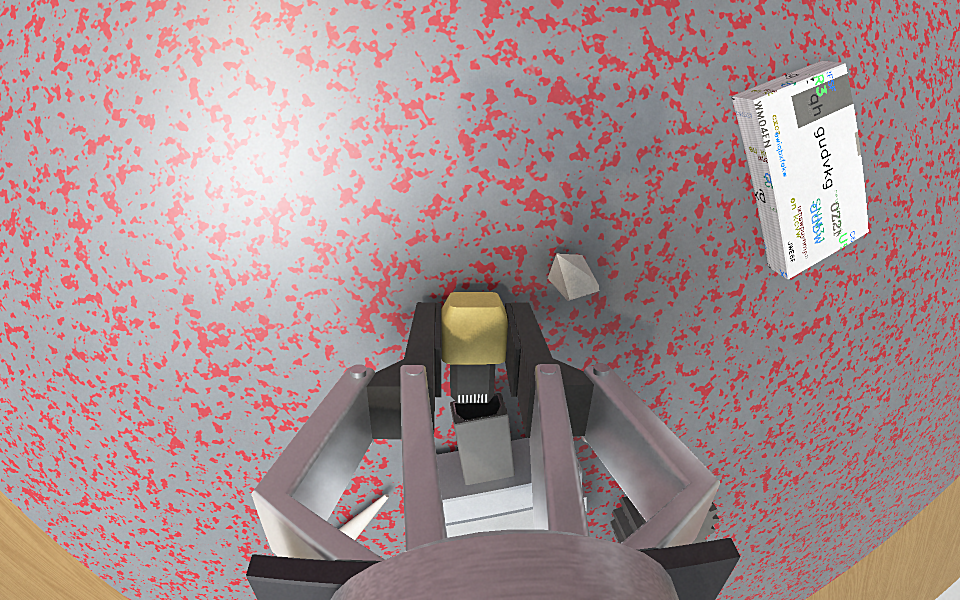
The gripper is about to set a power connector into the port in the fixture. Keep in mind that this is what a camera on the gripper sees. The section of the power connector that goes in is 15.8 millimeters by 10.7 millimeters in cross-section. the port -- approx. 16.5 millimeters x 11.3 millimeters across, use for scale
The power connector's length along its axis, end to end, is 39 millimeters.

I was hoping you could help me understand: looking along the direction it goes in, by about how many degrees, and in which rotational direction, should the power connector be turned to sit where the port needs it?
5.5° counterclockwise
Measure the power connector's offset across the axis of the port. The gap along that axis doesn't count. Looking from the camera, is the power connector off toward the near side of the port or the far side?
Far side
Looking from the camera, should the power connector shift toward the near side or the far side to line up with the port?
Near side
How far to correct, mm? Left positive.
-1.5 mm
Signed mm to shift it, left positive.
-1.5 mm
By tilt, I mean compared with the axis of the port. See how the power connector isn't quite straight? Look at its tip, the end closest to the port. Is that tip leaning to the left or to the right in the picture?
Left
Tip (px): (471, 394)
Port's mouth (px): (478, 407)
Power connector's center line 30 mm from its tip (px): (473, 323)
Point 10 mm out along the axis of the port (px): (474, 385)
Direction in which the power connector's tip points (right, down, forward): [-0.03, 0.90, 0.44]
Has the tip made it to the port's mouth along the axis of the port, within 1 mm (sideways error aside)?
No
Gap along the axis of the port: 4.7 mm
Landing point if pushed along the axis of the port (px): (473, 404)
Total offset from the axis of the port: 2.7 mm
